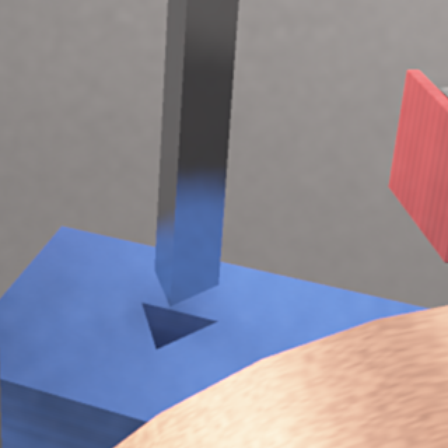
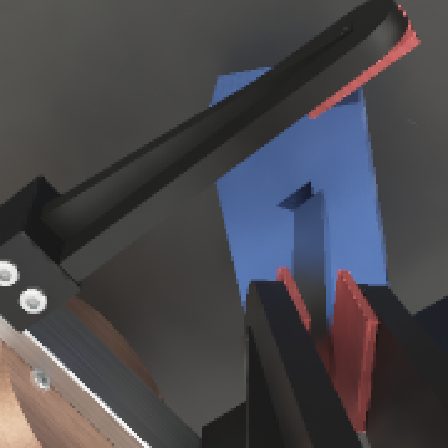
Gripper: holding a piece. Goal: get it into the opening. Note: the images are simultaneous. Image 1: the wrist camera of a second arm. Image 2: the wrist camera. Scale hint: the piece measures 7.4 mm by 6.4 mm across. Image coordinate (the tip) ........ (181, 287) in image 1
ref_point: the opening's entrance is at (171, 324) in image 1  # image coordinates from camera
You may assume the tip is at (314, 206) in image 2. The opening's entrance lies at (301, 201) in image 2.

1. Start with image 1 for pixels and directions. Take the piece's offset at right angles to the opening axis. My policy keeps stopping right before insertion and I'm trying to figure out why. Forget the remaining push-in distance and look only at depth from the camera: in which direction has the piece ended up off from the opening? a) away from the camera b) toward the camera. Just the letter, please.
a
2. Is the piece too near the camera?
No
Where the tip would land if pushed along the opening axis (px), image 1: (180, 310)
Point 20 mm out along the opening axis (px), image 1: (176, 162)
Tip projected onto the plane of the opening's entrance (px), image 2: (314, 200)
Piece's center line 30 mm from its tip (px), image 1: (195, 34)
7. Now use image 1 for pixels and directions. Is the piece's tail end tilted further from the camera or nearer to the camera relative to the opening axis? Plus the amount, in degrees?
Further, 1°
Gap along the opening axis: 3.1 mm
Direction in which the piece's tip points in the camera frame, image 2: [0.15, -0.49, 0.86]
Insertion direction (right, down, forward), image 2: [0.18, -0.48, 0.86]
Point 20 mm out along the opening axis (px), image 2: (298, 248)
